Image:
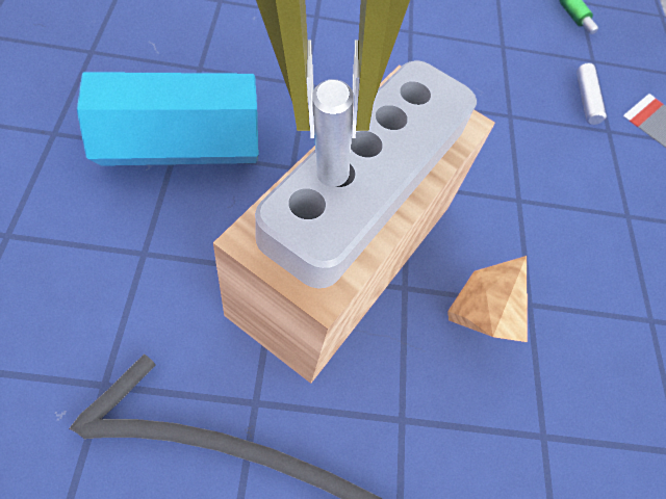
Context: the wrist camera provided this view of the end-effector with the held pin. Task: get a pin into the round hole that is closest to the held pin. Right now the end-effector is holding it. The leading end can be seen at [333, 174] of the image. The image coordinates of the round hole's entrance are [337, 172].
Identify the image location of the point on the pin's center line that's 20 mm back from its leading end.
[333, 138]
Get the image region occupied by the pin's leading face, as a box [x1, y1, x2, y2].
[320, 163, 345, 185]
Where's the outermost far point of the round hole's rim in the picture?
[340, 158]
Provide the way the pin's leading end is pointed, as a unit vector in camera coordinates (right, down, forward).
[0.00, 0.35, 0.94]
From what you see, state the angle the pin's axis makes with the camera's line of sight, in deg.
29
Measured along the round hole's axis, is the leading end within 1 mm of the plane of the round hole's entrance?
yes
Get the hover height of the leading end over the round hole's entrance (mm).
0.9
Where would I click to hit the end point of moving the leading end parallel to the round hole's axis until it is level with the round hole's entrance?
[332, 175]
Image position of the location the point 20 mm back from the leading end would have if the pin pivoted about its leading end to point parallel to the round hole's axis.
[341, 129]
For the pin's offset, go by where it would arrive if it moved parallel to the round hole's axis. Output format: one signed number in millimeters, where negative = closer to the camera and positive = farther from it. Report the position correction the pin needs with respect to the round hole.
1.6
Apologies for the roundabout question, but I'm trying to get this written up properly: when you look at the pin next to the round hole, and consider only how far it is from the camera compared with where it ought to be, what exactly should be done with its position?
Move it farther from the camera
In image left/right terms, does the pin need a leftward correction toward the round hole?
No
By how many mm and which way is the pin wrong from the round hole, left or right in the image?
1.3 mm left
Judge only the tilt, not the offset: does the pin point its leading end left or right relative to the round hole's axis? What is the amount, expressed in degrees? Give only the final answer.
5° right
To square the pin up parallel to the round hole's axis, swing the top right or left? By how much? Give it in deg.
5° right
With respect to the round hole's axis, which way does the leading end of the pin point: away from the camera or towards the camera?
away
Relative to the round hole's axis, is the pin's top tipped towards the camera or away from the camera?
towards
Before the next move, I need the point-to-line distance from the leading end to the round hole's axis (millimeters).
2.1
